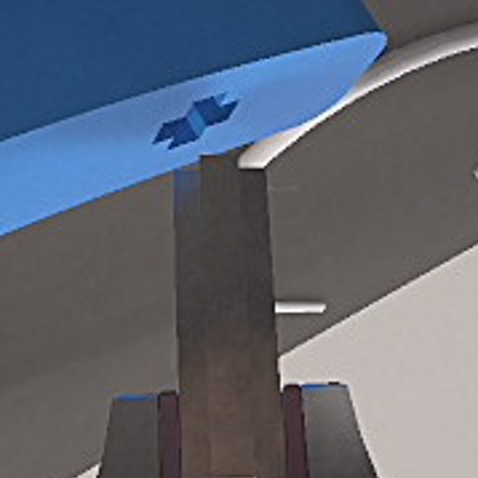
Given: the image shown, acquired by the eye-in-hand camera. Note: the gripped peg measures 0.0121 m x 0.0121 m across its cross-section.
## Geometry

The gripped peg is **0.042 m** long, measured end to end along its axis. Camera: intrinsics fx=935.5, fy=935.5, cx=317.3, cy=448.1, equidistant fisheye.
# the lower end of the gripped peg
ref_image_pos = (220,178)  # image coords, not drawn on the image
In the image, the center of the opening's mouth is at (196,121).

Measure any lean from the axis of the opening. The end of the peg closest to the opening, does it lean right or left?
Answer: It leans right.
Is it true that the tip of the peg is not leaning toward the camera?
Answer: Yes
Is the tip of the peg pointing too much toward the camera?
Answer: No
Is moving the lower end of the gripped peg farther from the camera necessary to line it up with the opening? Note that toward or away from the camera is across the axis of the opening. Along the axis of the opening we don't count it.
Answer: yes
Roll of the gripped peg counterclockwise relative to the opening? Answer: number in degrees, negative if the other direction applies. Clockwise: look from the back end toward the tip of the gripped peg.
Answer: 20
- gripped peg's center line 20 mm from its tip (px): (226,315)
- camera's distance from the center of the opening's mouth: 13.2 cm
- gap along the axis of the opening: 9.9 mm
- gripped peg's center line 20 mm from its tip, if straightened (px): (294,306)
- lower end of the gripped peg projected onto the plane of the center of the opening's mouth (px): (185,118)
